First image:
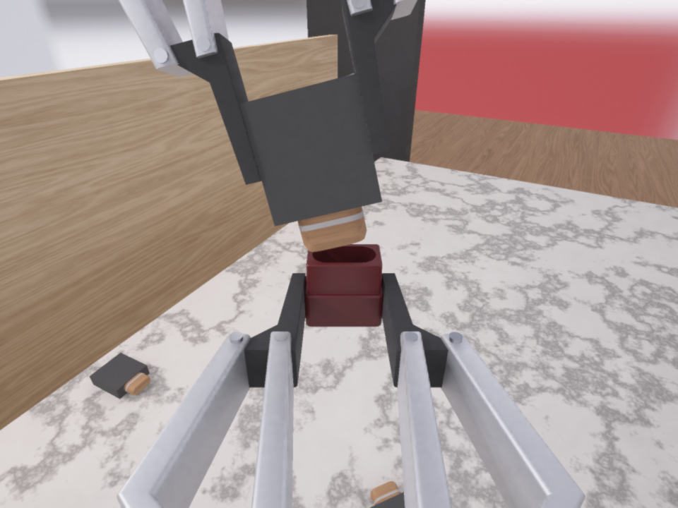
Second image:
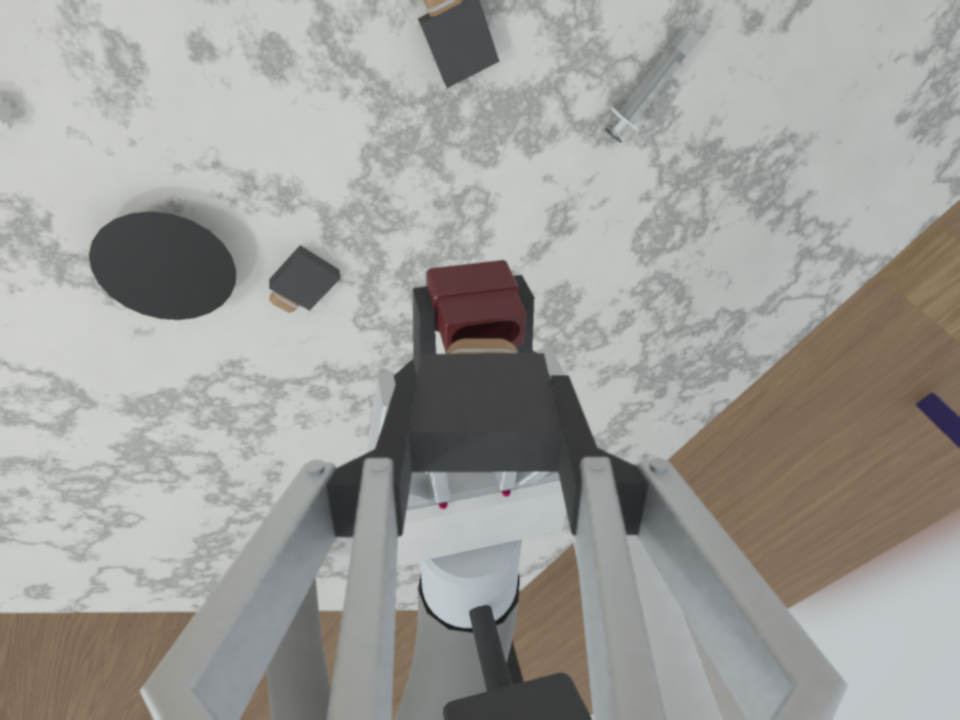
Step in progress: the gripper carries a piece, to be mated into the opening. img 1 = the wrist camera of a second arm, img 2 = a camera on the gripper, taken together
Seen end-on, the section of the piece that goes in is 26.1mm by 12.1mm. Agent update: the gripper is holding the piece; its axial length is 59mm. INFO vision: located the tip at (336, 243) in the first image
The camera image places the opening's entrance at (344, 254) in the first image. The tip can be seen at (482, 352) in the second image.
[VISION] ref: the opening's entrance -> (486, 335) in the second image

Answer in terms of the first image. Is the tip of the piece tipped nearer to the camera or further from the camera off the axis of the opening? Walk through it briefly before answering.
If it were straight, the piece would be seen about 58° from end-on
It's seen about 76° from end-on
Its rear end leans 76 - 58 = 18° further from the camera, so its tip points nearer to the camera
=> Nearer

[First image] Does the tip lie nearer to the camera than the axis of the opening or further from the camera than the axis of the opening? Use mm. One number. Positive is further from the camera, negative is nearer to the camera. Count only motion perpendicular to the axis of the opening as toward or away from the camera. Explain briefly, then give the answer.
The first image: tip at (336, 243), opening at (344, 254)
The second image: tip at (482, 352), opening at (486, 335)
Let g be the gap along the axis, d the offset away from the first image's camera, and s the offset to the right in the first image
s ≈ -3.1 mm
In the first image it looks 4.1 mm out along the axis: 0.84 g + 0.55 d + 0.01 s = 4.1
In the second image it looks 5.2 mm out along the axis: 0.72 g - 0.66 d + 0.21 s = 5.2
Solving: g = 6.3 mm, d = -2.0 mm
=> -2.0

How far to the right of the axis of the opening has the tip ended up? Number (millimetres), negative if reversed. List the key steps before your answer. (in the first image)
Tip at (336, 243), opening at (344, 254)
Gap along the axis ≈ 6.3 mm
Pushed straight in, it lands at (336, 256)
Its miss has a component of 7.4 px to the left
Scale that way ≈ 2.42 px/mm
Offset = 7.4 / 2.42 = 3.1 mm
=> -3.1

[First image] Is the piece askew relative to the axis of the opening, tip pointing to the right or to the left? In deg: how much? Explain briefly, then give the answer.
Tip at (336, 243)
50 mm back along its center line: (305, 115)
If it were straight, that would be at (336, 116)
The difference has a component of 33.2 px to the left
At about 2.85 px/mm, that's 33.2 / 2.85 = 11.6 mm
Its rear end leans asin(11.6 / 50) = 13° that way, so its tip points to the right
=> Right, 13°
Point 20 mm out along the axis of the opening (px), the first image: (344, 211)
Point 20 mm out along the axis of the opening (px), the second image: (500, 374)
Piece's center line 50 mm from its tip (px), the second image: (484, 433)
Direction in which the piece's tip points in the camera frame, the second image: [-0.01, -0.50, 0.87]
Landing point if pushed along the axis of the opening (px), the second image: (477, 340)

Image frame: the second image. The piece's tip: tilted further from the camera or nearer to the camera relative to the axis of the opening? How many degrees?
Further, 20°
